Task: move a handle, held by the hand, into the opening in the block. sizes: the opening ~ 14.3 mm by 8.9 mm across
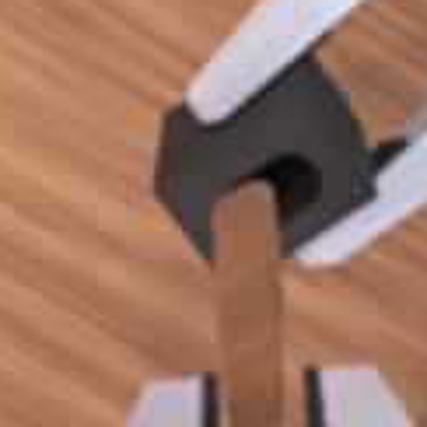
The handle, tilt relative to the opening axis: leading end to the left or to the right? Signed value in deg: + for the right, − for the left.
-0.8

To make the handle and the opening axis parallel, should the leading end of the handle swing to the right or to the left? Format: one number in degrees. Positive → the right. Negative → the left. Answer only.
0.8

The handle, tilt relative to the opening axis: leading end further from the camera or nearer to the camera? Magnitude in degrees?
1.3 degrees nearer
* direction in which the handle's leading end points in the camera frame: [-0.06, -0.25, 0.97]
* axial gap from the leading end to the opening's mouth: 13.5 mm
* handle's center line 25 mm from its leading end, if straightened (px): (243, 255)

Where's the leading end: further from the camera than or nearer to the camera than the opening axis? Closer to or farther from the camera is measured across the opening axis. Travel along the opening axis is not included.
nearer

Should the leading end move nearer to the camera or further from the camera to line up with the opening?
further
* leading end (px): (242, 193)

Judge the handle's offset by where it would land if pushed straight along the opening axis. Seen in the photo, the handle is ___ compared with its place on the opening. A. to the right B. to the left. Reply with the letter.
B
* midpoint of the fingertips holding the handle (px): (261, 397)
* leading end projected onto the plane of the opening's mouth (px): (242, 165)
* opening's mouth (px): (273, 194)
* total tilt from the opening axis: 1.6 degrees
